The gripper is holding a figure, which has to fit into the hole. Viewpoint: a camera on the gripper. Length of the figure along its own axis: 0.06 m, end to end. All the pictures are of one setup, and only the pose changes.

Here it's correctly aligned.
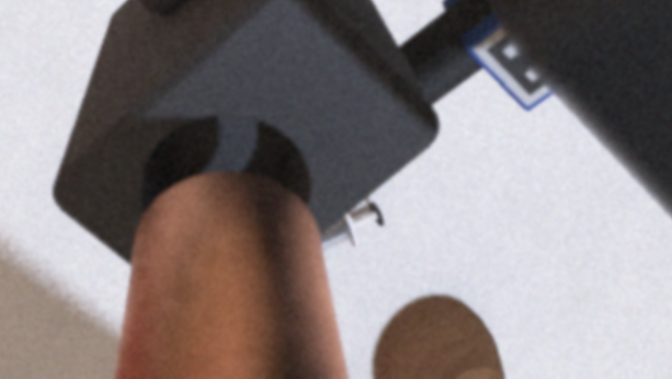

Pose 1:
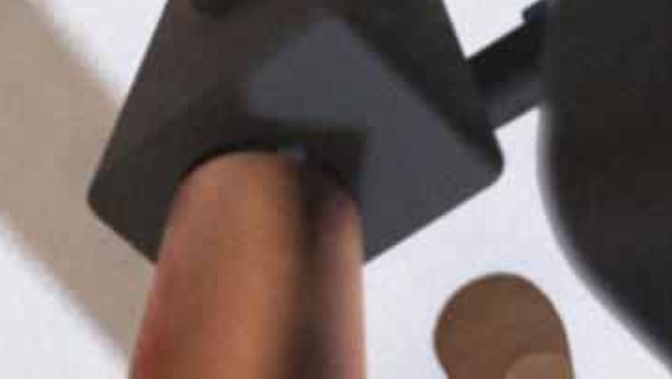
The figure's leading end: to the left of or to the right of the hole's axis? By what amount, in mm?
0 mm
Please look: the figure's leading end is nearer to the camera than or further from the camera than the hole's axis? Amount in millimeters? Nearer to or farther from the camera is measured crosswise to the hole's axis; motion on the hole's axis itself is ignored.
4 mm nearer

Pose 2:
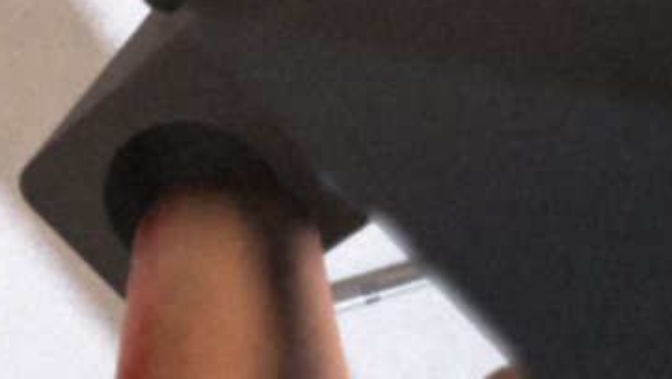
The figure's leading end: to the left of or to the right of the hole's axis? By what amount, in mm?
6 mm right
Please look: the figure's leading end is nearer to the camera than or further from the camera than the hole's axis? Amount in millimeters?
3 mm further

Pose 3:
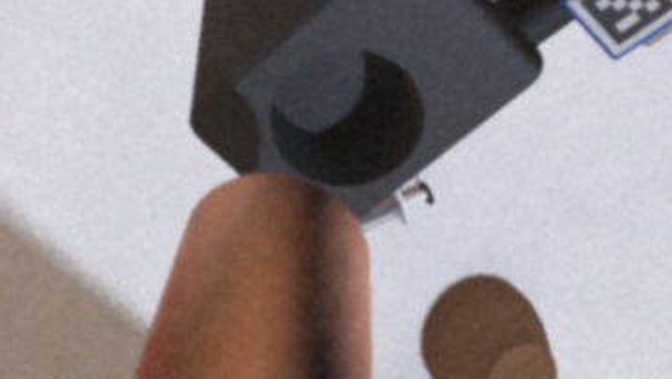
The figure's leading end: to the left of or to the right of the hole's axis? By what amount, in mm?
13 mm left
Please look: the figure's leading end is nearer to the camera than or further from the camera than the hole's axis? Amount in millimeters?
2 mm further
